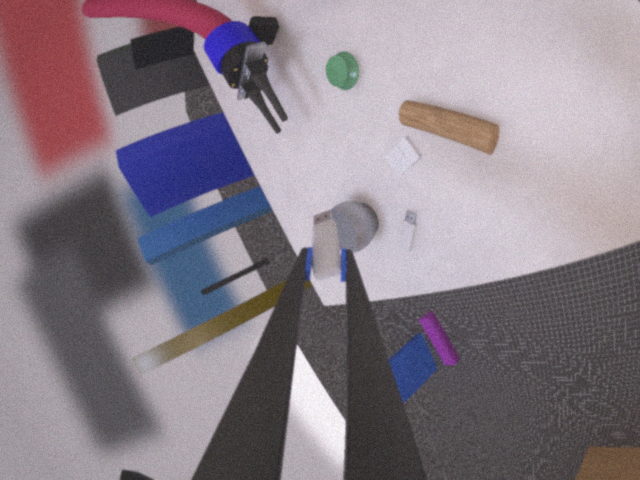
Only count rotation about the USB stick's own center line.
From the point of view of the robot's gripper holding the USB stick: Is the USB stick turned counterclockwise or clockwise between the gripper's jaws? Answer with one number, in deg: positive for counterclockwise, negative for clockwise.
+25
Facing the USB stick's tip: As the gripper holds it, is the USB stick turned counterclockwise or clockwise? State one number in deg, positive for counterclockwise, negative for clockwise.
-25
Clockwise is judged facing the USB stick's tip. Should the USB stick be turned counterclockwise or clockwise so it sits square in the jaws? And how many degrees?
25 deg counterclockwise
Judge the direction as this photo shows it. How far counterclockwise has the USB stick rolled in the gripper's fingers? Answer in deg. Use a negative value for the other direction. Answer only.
+25
